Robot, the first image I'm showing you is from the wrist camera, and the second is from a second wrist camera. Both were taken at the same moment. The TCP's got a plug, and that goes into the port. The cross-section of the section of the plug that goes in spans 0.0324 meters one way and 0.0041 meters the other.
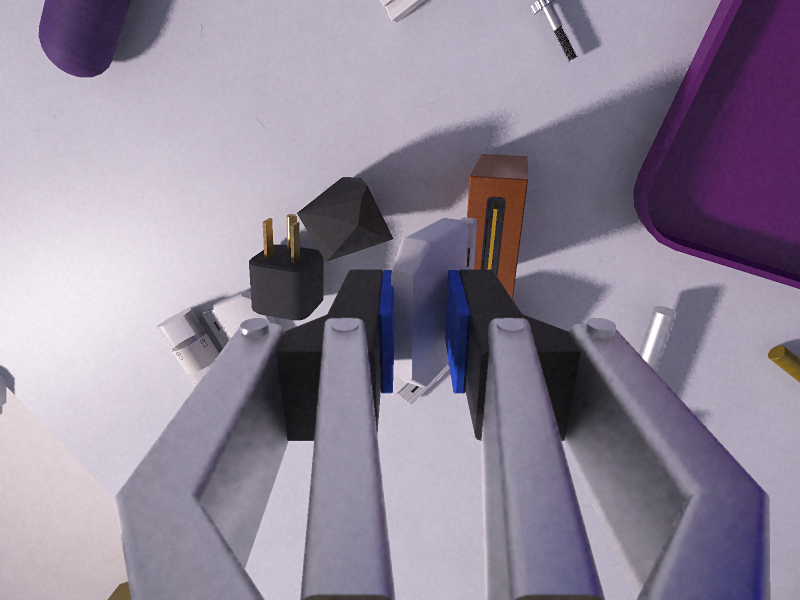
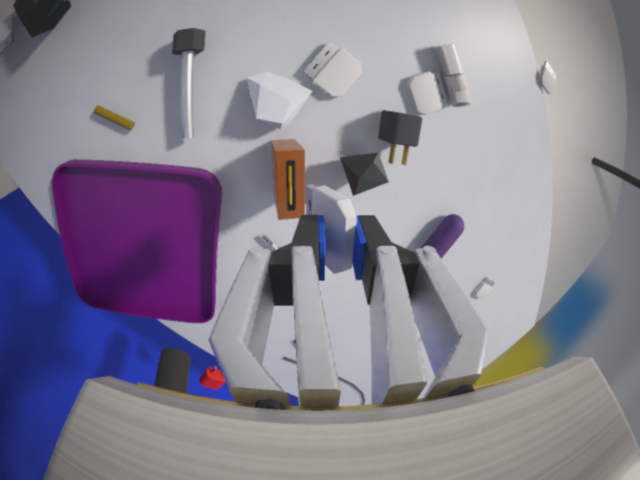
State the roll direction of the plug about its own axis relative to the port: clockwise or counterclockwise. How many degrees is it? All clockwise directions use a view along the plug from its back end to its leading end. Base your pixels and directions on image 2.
1° counterclockwise

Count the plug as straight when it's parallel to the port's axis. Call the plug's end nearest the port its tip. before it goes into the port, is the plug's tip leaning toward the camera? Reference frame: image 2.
yes

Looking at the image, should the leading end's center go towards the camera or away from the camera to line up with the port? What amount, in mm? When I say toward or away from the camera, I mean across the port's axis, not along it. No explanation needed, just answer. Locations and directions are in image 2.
4.9 mm towards

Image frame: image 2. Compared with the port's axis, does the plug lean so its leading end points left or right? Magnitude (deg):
16° left

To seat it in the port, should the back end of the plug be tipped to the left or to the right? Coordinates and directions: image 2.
left
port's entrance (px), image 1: [491, 247]
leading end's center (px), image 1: [466, 275]
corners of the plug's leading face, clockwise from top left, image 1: [463, 216], [477, 218], [470, 330], [457, 326]
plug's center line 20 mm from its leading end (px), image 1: [433, 302]
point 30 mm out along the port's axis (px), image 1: [485, 280]
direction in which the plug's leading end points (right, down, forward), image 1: [0.50, -0.37, 0.78]
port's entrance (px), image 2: [290, 186]
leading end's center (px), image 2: [309, 214]
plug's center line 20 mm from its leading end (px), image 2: [329, 230]
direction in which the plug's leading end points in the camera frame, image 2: [-0.50, -0.45, 0.74]
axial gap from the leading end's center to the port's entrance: 36.7 mm
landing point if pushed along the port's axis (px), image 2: [298, 190]
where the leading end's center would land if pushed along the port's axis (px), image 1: [478, 236]

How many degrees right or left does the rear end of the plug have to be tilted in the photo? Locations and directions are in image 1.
17° right.

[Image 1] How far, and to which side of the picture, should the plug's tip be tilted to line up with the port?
17° to the left

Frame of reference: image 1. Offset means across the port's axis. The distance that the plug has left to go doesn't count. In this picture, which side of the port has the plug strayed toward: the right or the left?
It has strayed toward the left.

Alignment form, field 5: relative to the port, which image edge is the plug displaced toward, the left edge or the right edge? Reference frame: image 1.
Left edge
